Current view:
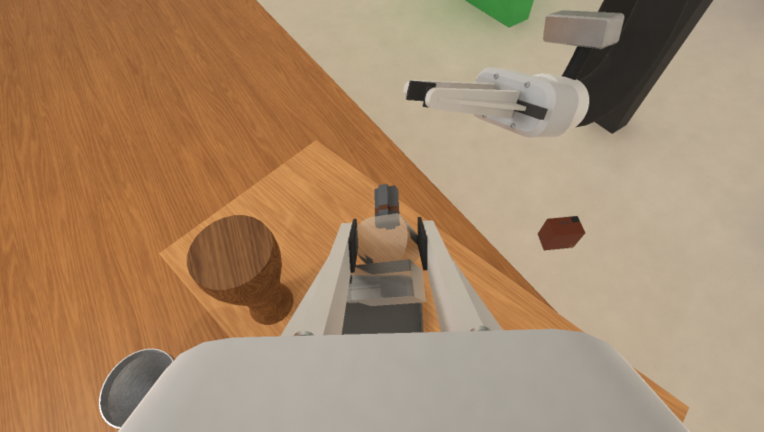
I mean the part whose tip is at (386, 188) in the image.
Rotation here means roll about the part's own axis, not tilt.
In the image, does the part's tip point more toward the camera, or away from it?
away
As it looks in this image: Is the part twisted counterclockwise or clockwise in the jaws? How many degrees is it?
19° counterclockwise
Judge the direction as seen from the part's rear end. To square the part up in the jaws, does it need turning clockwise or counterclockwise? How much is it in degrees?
19° clockwise
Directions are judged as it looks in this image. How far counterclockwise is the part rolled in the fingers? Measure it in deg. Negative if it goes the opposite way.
+19
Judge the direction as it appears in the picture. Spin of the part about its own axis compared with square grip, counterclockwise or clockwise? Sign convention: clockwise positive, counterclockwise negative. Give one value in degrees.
-19
